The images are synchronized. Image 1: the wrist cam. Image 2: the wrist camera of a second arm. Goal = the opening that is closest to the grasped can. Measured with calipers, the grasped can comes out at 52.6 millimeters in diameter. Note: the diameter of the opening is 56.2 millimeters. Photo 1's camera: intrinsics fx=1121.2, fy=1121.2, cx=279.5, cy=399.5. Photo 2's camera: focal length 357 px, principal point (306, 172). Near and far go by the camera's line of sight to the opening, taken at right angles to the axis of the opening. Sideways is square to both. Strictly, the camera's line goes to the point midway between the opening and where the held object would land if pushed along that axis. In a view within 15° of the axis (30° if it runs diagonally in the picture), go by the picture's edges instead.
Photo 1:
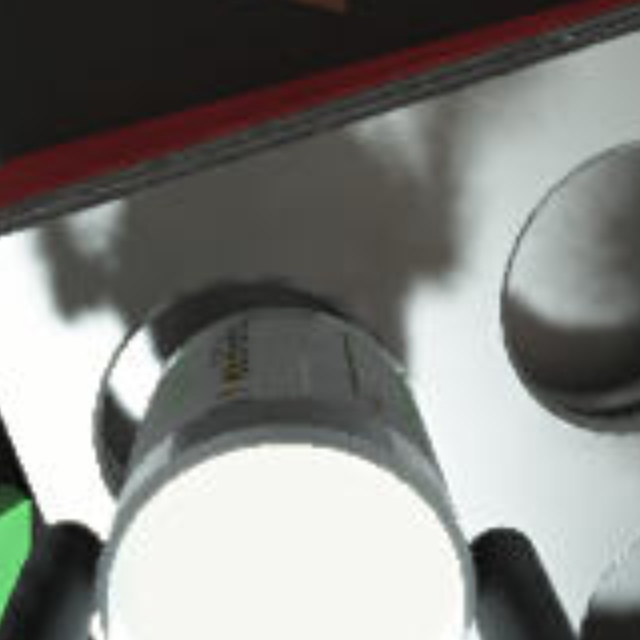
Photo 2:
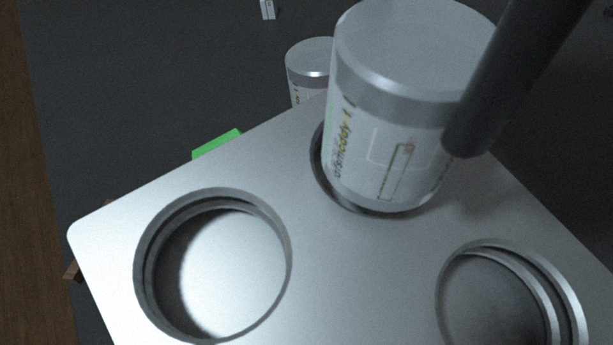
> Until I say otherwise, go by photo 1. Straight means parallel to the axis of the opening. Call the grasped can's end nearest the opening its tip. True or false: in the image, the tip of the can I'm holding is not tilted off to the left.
True

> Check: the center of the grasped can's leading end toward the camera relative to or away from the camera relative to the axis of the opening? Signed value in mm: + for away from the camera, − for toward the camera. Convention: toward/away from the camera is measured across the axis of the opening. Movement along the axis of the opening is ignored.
+2.8

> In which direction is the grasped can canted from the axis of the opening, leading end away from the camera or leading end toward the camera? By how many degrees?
4° away

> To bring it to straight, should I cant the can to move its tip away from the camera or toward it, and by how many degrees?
Tip toward the camera, 4°

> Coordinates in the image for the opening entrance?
(250, 427)

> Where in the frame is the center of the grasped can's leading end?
(281, 439)

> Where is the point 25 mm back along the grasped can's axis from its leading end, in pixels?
(283, 494)

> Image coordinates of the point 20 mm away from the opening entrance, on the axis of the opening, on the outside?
(267, 467)

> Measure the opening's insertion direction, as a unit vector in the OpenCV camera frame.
[-0.18, -0.34, 0.93]

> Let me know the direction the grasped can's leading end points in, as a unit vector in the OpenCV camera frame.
[-0.01, -0.34, 0.94]

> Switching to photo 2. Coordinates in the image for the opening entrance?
(374, 156)

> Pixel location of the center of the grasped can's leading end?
(380, 161)

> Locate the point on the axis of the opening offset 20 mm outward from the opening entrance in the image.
(387, 133)

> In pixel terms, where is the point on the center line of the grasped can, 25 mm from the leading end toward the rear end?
(393, 122)

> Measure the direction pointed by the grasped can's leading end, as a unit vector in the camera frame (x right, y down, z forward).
[-0.03, 0.58, 0.81]

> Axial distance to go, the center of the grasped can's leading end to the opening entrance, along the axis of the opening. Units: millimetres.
5.1 mm

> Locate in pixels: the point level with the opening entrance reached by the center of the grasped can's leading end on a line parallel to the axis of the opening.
(377, 166)

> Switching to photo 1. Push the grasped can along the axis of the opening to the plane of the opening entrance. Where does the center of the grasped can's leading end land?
(276, 429)
